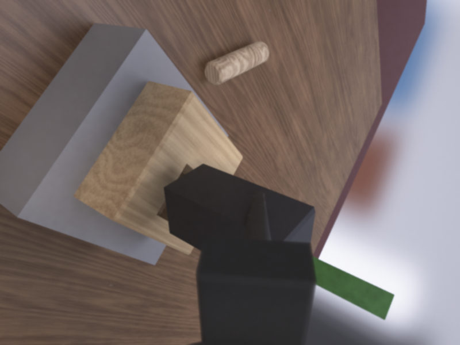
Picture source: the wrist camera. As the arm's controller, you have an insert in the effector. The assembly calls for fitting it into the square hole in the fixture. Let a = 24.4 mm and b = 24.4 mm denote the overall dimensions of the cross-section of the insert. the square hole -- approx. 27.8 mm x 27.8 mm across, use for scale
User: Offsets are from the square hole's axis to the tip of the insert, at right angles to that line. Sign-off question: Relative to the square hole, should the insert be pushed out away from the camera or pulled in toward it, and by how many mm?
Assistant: Out away from the camera, 14.4 mm

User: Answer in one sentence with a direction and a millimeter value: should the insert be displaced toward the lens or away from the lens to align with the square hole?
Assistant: It should be displaced 14.4 mm away from the lens.
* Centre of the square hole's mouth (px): (186, 199)
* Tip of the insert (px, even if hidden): (184, 196)
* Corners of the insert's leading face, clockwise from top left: (164, 187), (199, 166), (201, 204), (169, 228)
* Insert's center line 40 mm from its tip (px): (259, 232)
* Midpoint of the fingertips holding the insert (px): (257, 224)
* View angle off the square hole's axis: 53°
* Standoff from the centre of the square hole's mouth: 9.3 mm
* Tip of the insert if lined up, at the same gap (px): (200, 205)
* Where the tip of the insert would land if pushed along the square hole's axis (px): (170, 190)
